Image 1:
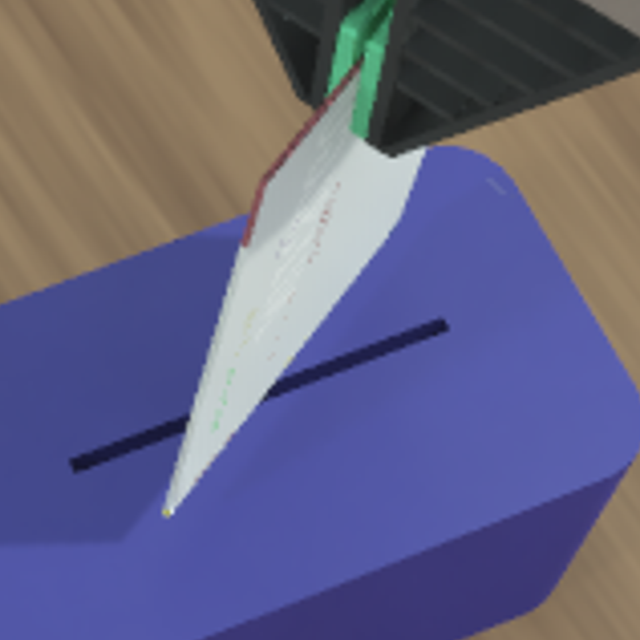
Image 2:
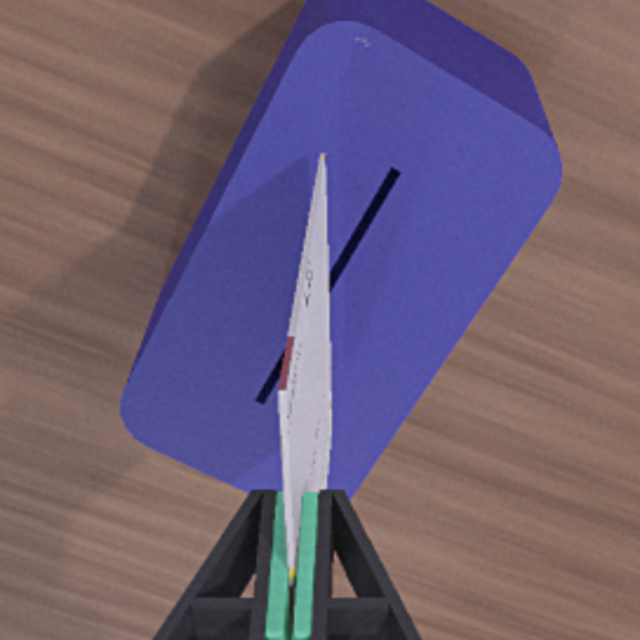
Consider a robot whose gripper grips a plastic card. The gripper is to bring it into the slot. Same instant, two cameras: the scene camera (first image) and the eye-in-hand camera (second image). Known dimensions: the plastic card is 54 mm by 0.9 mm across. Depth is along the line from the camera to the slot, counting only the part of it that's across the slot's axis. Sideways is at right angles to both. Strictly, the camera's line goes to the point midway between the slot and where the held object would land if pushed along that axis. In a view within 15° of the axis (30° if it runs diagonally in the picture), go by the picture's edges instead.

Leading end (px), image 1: (282, 366)
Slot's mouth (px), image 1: (261, 394)
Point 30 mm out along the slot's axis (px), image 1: (295, 292)
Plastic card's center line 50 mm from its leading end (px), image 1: (347, 175)
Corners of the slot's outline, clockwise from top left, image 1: (69, 459), (441, 317), (448, 330), (76, 473)
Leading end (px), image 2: (326, 299)
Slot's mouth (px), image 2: (323, 293)
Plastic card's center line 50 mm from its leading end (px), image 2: (309, 436)
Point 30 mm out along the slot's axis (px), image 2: (315, 368)
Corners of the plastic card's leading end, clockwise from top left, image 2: (320, 162), (325, 162), (331, 420), (327, 420)
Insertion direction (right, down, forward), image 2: [0.01, -0.57, 0.82]
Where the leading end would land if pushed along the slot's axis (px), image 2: (328, 284)
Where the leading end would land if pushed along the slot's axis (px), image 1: (274, 388)
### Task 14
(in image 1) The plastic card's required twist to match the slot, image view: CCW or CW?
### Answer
CW
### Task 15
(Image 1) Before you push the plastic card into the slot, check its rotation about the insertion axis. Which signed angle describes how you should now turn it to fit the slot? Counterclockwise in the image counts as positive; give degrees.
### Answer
-30°
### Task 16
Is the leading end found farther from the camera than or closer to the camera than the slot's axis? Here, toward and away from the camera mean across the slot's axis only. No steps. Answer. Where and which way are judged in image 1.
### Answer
Farther
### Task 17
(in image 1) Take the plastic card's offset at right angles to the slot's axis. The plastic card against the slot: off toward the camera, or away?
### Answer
away
